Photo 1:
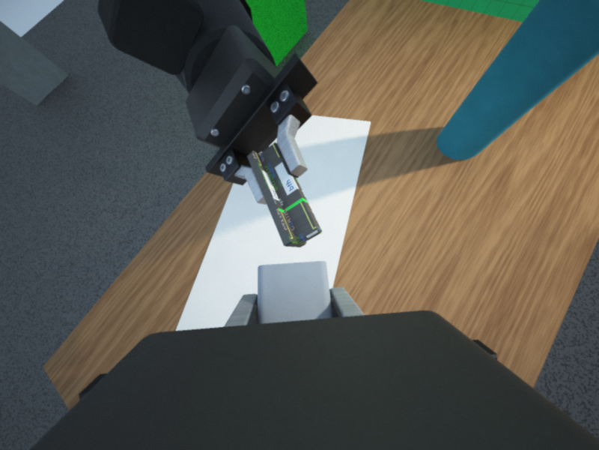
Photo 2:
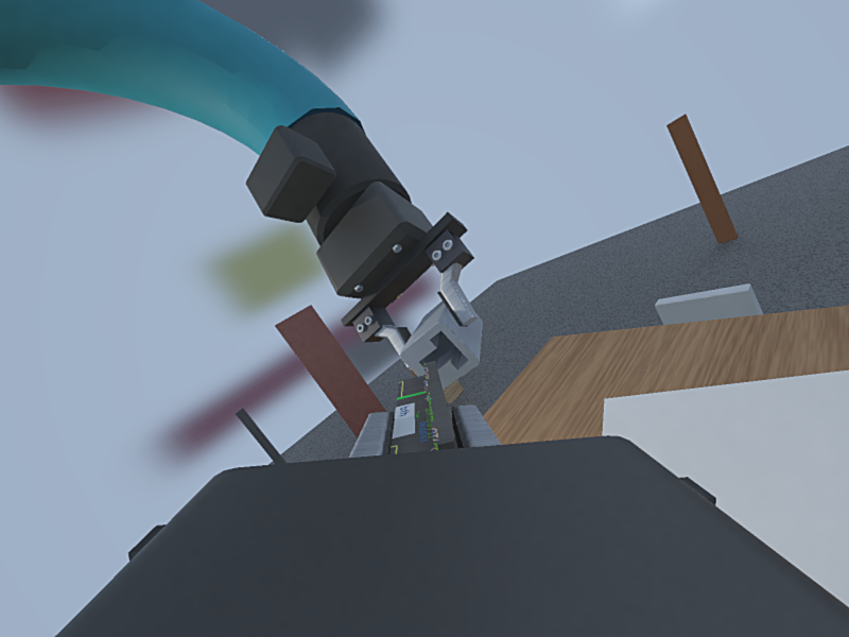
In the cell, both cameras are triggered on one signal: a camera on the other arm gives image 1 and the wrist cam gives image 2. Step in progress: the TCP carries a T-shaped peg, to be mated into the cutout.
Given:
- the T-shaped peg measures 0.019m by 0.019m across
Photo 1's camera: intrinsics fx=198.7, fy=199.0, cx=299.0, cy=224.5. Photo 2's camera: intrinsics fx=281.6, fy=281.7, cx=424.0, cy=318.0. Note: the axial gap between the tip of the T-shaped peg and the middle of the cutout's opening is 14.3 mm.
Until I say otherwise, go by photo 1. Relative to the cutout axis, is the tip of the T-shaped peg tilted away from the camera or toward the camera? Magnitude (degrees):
toward, 1°
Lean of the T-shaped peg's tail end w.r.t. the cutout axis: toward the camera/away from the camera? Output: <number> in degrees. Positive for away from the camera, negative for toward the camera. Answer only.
1
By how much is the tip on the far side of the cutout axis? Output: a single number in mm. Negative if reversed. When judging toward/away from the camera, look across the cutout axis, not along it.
1
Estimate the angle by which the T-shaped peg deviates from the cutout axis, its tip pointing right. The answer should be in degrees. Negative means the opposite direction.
19
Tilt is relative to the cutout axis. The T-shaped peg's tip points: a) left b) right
b
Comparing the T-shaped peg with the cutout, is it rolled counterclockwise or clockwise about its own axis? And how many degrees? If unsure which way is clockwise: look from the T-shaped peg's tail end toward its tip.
clockwise, 30°
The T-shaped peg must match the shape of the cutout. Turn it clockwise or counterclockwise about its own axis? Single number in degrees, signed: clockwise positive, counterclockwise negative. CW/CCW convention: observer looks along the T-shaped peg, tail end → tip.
-30
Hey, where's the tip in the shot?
(306, 240)
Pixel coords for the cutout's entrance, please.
(289, 267)
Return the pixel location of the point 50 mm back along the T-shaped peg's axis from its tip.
(274, 170)
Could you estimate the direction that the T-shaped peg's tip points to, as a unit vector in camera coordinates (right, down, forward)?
[0.39, 0.86, -0.32]
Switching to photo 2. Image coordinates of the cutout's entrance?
(440, 357)
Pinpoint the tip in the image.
(420, 383)
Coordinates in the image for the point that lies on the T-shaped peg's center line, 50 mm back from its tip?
(424, 445)
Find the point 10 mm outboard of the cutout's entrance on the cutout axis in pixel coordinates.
(436, 367)
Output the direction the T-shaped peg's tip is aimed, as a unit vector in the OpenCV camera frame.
[-0.04, -0.15, 0.99]
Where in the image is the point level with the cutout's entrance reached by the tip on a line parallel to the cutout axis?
(426, 368)
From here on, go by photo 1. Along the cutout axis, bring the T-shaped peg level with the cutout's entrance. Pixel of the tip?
(308, 265)
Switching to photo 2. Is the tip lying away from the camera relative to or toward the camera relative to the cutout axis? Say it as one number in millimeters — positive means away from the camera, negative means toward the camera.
9
